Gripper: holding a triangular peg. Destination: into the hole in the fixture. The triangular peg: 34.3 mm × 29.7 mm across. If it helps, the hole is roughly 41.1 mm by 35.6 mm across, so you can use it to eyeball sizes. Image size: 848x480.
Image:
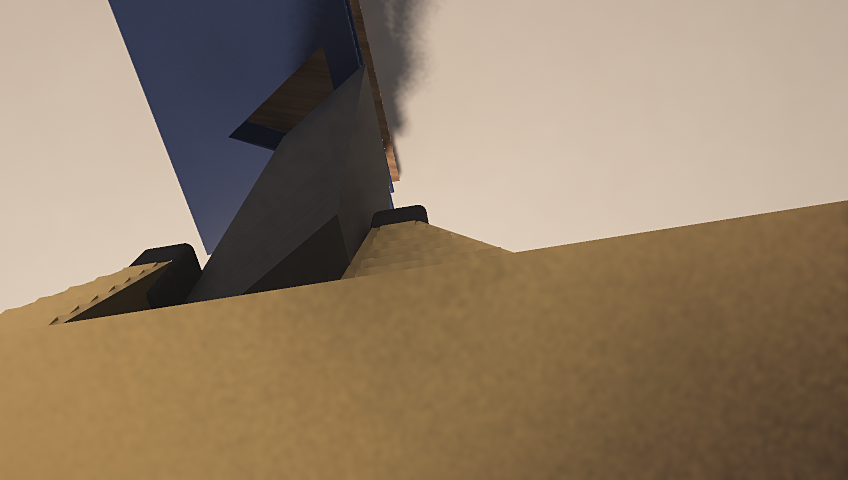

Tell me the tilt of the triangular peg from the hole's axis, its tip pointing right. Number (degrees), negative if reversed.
0
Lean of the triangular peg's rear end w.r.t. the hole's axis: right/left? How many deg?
0 deg
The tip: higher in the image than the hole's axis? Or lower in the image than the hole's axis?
lower
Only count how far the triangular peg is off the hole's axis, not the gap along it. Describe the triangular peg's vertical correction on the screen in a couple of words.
Move it up
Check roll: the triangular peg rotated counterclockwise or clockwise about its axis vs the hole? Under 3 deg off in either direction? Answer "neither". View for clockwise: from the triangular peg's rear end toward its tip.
neither
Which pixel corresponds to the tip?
(346, 125)
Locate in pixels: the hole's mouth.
(302, 121)
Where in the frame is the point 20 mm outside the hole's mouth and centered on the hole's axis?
(293, 136)
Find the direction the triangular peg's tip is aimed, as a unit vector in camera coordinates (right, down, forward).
[-0.07, -0.40, 0.91]
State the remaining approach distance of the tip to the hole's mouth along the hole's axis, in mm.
Can't tell exactly from nearly end-on: probably 0 to 7 mm. A side view would help.
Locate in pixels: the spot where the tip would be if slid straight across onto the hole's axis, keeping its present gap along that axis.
(301, 122)
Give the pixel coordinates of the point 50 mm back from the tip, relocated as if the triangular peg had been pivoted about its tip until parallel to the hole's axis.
(334, 173)
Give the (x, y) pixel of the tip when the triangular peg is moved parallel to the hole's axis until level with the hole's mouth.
(346, 123)
